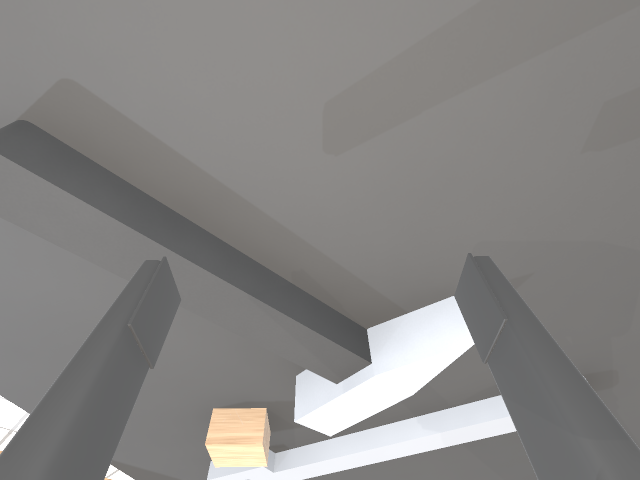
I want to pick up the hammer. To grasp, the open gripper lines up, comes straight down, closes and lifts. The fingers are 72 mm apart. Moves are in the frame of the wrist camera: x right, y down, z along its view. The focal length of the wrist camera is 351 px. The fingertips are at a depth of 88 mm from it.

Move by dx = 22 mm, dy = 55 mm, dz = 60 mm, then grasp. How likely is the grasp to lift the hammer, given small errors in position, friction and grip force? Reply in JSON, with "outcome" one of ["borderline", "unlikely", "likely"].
{"outcome": "borderline"}

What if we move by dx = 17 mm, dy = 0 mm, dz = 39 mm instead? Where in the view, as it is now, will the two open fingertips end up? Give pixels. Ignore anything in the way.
[264, 267] and [463, 264]

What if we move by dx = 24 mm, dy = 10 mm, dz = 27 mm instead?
[281, 301] and [501, 298]
